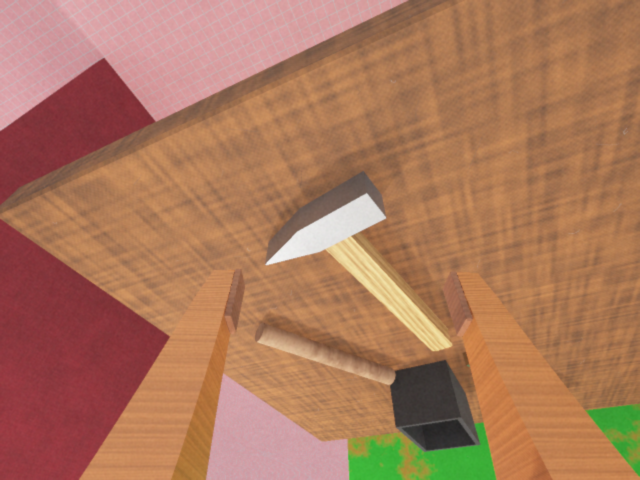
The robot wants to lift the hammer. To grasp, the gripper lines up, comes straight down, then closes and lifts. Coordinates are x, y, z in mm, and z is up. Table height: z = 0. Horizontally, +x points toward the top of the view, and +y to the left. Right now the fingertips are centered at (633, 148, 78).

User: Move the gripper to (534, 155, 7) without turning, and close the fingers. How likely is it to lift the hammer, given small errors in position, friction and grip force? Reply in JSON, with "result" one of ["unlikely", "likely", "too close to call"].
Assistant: {"result": "unlikely"}

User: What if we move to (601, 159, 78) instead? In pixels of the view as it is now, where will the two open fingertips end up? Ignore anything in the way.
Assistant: (230, 322) and (403, 323)

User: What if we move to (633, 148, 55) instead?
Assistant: (252, 235) and (432, 237)

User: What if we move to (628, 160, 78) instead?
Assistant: (216, 285) and (413, 287)

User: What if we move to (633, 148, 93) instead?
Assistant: (236, 312) and (457, 315)

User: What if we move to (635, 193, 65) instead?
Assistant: (136, 248) and (329, 250)

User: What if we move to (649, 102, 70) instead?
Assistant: (366, 233) and (577, 236)

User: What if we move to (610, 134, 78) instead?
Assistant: (286, 310) and (466, 312)

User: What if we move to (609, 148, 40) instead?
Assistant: (263, 247) and (414, 249)
